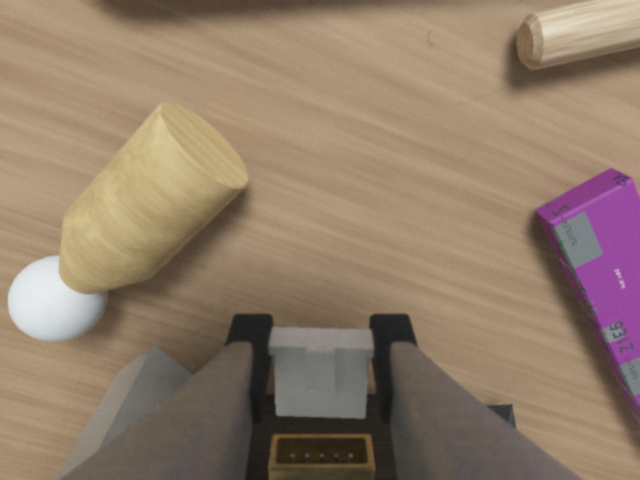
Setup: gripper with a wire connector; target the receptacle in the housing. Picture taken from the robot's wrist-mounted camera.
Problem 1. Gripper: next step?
Swing the wire connector's back end 3° towards the camera, pivoting on its leading end. Twist it 2° counterclockwise, as seen from its back end. Move the wire connector 4.4 mm towards the camera. Then slide it straight in.
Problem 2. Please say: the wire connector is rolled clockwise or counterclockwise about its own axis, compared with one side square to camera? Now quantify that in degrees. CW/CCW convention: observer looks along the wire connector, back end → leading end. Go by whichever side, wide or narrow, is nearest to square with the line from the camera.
Clockwise, 2°
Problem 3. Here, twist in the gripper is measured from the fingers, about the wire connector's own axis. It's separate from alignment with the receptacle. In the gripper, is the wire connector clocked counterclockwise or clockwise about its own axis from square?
Clockwise
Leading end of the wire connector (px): (321, 407)
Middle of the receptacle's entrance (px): (321, 450)
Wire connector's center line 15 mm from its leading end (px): (321, 348)
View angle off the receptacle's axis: 38°
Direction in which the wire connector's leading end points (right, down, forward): [0.00, 0.92, 0.39]
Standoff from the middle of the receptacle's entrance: 7.1 mm
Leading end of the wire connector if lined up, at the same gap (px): (321, 425)
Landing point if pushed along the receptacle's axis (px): (321, 432)
